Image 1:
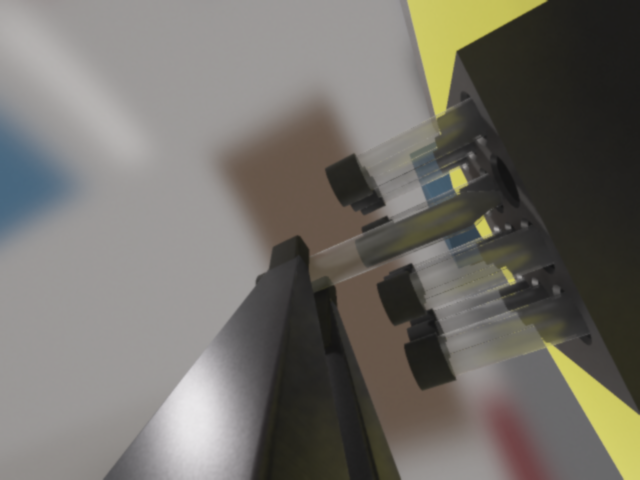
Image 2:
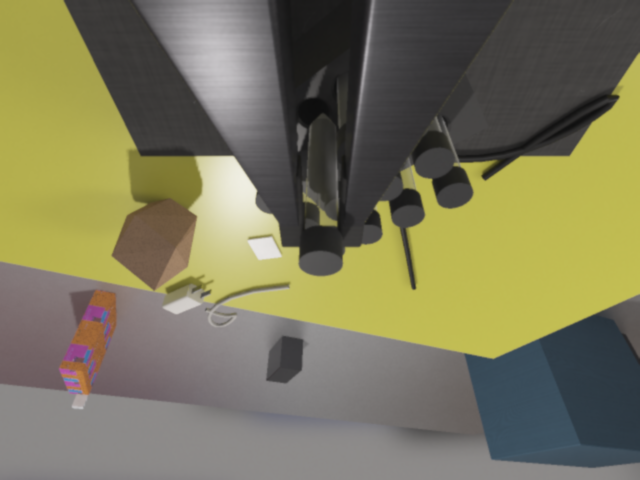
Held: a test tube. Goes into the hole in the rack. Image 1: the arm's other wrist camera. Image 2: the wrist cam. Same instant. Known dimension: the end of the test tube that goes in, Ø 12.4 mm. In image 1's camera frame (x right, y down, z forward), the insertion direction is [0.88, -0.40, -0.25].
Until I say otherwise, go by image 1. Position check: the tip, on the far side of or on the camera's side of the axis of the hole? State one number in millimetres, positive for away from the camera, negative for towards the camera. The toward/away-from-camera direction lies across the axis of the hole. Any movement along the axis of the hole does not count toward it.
3
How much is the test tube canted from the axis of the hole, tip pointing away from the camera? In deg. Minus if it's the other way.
0
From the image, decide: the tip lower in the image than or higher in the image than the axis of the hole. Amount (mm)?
Lower, 4 mm
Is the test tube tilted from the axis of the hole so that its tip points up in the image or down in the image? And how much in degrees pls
Down, 1°
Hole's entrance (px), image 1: (504, 181)
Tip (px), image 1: (501, 195)
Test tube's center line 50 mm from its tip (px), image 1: (354, 256)
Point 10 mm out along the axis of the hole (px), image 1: (471, 195)
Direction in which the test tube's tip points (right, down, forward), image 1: [0.88, -0.39, -0.26]
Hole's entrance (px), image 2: (313, 114)
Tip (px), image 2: (323, 116)
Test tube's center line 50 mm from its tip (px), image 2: (321, 188)
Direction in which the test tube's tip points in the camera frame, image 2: [0.01, -0.78, 0.62]
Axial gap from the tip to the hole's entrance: 2 mm
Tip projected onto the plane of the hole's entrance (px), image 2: (323, 114)
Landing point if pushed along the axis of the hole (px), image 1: (507, 192)
